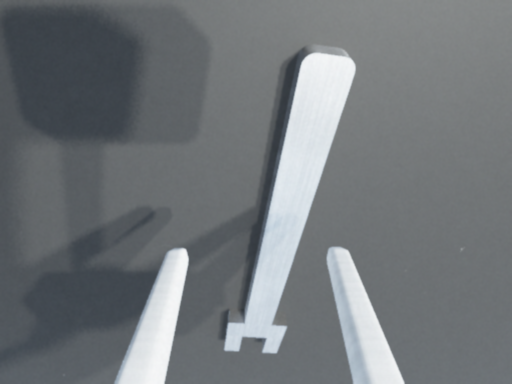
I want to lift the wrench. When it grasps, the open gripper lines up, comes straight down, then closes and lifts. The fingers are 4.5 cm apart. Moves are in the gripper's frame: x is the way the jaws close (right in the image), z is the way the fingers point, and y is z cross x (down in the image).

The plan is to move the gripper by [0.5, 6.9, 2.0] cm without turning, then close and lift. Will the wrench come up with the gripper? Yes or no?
No

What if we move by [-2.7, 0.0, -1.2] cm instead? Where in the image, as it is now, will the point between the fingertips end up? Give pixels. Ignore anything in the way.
[164, 287]

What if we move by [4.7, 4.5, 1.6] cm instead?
[361, 289]

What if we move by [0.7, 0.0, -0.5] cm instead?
[279, 267]
